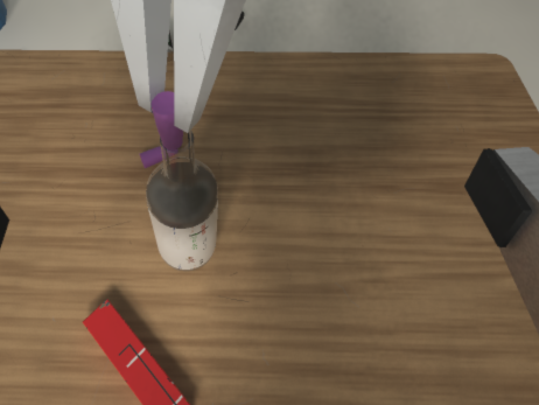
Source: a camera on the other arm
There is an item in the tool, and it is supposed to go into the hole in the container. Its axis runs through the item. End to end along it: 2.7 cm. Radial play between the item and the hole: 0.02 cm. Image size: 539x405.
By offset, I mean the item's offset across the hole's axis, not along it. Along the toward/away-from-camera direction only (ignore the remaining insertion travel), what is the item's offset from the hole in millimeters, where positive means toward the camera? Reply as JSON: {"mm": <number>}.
{"mm": 3}

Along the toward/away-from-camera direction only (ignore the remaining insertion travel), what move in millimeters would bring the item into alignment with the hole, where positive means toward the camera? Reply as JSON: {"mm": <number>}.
{"mm": -3}

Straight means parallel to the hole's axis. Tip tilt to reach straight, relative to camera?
2.0° away from the camera.

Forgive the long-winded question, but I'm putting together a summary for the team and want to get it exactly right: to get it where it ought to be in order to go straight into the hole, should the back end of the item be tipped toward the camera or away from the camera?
Toward

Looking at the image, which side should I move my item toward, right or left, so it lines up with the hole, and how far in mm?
Right, 2 mm

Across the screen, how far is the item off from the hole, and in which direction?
2 mm to the left
